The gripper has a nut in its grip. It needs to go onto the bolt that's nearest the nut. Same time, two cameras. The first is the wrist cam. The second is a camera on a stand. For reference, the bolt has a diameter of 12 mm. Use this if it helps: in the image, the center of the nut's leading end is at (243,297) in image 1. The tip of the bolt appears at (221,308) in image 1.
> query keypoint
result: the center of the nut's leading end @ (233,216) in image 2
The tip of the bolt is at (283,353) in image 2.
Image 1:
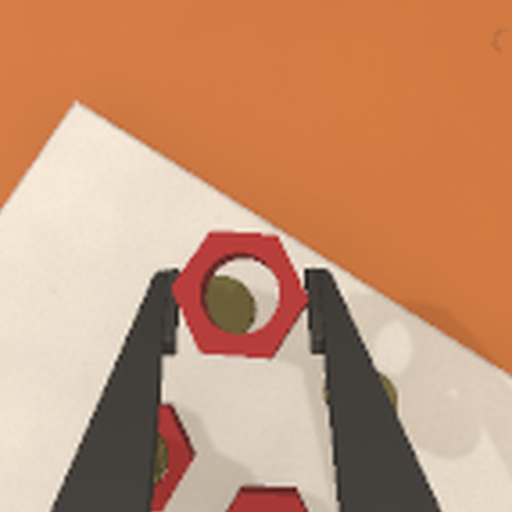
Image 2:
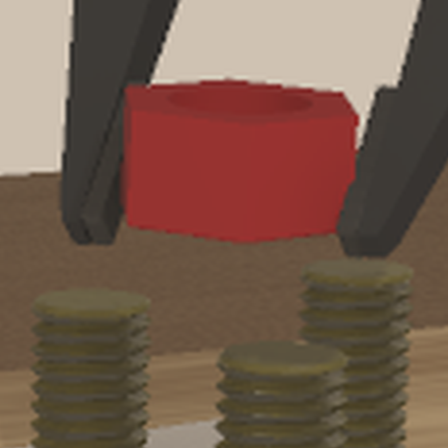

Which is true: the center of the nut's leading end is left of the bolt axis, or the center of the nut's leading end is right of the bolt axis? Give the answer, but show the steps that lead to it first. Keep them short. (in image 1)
Leading end at (243,297), bolt at (221,308)
Gap along the axis ≈ 12.2 mm
Pushed straight on, it lands at (245,298)
Its miss has a component of 24.4 px right
Scale that way ≈ 5.51 px/mm
Offset = 24.4 / 5.51 = 4.4 mm
So: Right
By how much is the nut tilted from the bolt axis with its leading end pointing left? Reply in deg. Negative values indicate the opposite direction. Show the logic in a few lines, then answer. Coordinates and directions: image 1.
Leading end at (243,297)
10 mm back along its center line: (239,293)
If it were straight, that would be at (242,295)
The difference has a component of 2.7 px left
At about 6.24 px/mm, that's 2.7 / 6.24 = 0.4 mm
Its rear end leans asin(0.4 / 10) = 2° that way, so its leading end points right
So: -2
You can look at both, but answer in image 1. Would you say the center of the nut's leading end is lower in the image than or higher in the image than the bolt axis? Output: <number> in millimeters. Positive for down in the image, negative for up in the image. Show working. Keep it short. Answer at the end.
Leading end at (243,297), bolt at (221,308)
Gap along the axis ≈ 12.2 mm
Pushed straight on, it lands at (245,298)
Its miss has a component of 9.8 px up in the image
Scale that way ≈ 5.71 px/mm
Offset = 9.8 / 5.71 = 1.7 mm
So: -1.7
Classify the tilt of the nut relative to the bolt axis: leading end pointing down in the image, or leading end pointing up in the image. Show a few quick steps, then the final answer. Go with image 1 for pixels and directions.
Leading end at (243,297)
10 mm back along its center line: (239,293)
If it were straight, that would be at (242,295)
The difference has a component of 2.8 px up in the image
At about 6.46 px/mm, that's 2.8 / 6.46 = 0.4 mm
Its rear end leans asin(0.4 / 10) = 2° that way, so its leading end points down in the image
So: Down
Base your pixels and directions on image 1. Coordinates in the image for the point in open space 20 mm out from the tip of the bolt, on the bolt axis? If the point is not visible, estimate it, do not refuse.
(215,307)
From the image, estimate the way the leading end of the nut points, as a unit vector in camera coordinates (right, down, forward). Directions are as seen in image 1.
[0.08, 0.32, 0.95]
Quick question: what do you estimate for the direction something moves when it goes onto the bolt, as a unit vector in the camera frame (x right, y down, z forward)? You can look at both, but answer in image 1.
[0.03, 0.28, 0.96]
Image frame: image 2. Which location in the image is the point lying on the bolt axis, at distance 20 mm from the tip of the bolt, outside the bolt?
(290,128)
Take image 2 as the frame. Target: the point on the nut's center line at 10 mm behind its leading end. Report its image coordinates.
(239,103)
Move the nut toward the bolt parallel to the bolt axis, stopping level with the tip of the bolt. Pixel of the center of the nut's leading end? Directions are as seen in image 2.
(229,352)
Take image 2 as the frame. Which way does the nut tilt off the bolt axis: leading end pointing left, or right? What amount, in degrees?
Left, 2 deg
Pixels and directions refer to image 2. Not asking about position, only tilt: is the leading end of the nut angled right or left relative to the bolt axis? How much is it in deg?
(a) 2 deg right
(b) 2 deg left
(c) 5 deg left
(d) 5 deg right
b
